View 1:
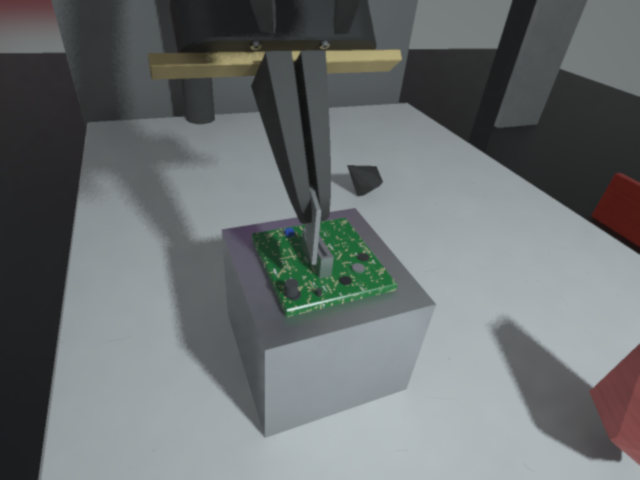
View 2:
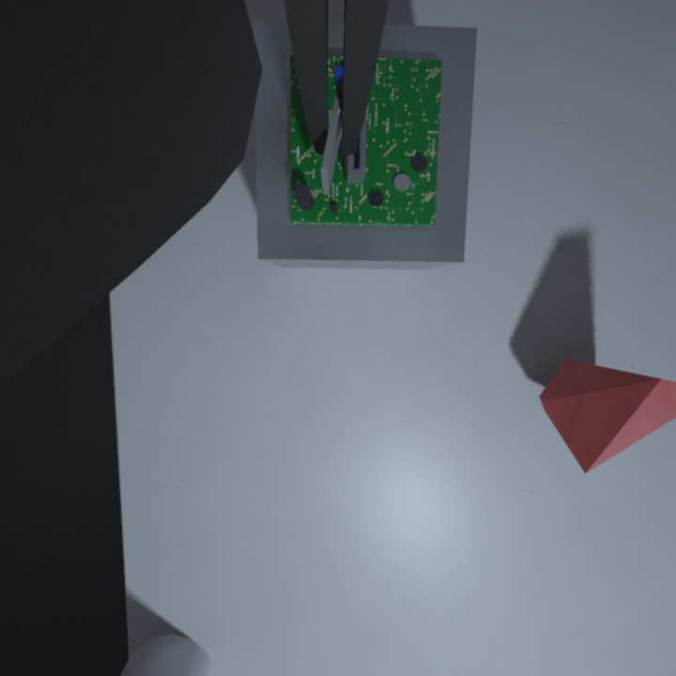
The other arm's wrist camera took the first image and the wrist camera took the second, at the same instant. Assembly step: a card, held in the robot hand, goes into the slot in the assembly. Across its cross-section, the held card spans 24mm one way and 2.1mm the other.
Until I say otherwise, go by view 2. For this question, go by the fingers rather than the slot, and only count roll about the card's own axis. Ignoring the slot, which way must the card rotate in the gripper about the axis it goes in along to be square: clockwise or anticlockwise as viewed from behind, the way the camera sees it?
anticlockwise
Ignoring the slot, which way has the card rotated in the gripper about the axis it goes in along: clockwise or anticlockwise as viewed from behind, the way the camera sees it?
clockwise
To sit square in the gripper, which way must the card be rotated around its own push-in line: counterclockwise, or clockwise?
It must be rotated counterclockwise, by 12 degrees.
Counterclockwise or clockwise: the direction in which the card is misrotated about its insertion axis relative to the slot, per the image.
clockwise
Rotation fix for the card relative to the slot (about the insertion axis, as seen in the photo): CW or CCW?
CCW
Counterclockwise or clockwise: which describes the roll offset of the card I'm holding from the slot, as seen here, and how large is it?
Clockwise, 12°.
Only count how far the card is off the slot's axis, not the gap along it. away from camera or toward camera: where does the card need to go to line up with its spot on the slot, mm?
away from camera, 13.3 mm
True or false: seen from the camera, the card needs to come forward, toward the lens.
False
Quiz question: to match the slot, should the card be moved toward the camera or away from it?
Away from it
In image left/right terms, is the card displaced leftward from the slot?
Yes
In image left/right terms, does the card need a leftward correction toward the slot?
No
